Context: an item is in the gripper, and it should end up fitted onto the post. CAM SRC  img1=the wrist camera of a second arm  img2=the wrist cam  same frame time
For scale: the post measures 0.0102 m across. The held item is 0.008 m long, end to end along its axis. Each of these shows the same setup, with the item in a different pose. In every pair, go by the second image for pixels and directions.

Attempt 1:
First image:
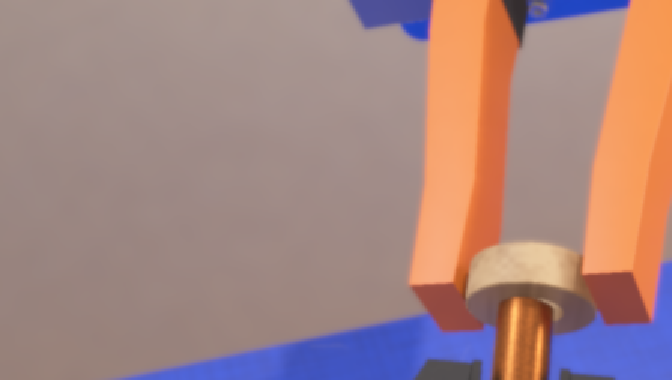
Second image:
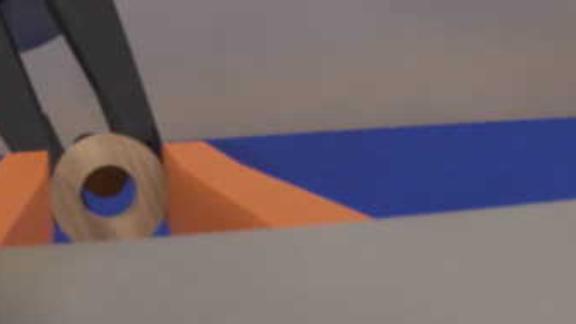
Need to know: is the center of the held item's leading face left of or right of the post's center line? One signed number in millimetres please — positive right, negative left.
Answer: 0
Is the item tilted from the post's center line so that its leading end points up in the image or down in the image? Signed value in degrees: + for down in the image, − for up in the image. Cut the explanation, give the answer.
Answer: 0.0
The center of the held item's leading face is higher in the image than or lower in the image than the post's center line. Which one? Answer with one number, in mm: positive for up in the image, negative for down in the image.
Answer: -3
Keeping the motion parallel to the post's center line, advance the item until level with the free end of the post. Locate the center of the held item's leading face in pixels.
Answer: (107, 189)

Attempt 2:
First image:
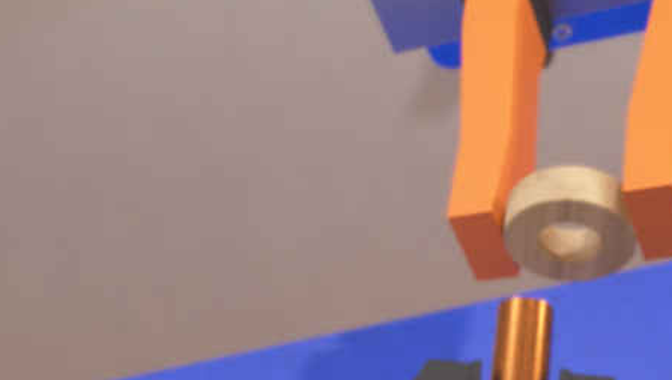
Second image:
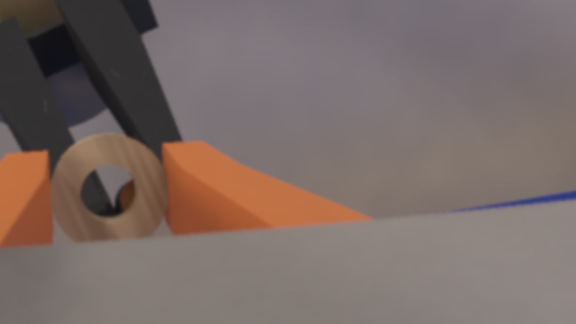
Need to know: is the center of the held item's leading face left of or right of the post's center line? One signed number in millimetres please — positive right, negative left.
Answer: -8
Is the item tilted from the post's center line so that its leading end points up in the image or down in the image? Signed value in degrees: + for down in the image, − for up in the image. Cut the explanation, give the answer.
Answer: -10.0
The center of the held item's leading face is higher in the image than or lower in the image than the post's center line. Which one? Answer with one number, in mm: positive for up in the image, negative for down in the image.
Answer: 1
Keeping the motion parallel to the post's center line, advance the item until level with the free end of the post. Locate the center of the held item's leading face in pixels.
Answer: (108, 194)
